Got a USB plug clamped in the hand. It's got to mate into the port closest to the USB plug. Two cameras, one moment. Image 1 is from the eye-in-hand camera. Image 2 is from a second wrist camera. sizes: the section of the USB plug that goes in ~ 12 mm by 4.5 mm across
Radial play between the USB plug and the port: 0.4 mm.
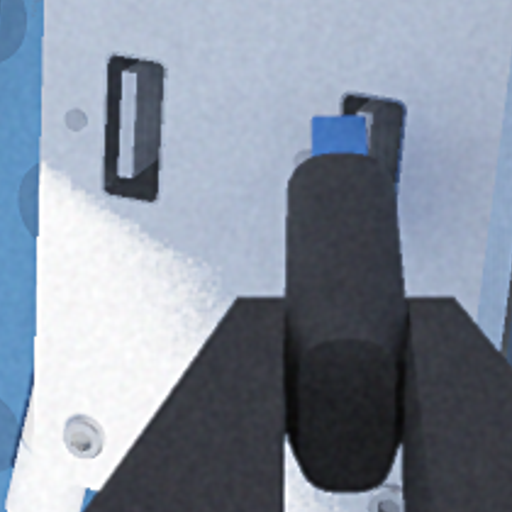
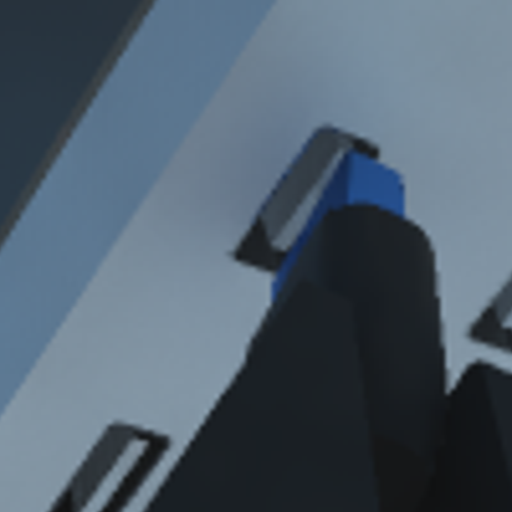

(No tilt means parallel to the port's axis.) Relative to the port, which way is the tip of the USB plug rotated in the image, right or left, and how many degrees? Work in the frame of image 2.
Right, 8 degrees
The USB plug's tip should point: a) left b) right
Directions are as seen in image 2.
a
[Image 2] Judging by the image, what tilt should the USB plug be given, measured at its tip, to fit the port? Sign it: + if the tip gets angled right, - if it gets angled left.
-8°
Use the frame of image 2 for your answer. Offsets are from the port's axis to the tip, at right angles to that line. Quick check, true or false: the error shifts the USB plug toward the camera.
False
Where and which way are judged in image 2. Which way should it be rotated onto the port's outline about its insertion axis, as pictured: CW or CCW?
CW
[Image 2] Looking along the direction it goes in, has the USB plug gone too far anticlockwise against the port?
Yes
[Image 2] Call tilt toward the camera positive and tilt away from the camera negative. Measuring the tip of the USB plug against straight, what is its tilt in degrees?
-17°
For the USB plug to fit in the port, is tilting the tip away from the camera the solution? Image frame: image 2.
No
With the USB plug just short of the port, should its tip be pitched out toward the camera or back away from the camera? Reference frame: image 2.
Out toward the camera
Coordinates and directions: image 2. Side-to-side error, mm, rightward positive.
1.6 mm
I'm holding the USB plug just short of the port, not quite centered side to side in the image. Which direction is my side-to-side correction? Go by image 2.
Leftward.
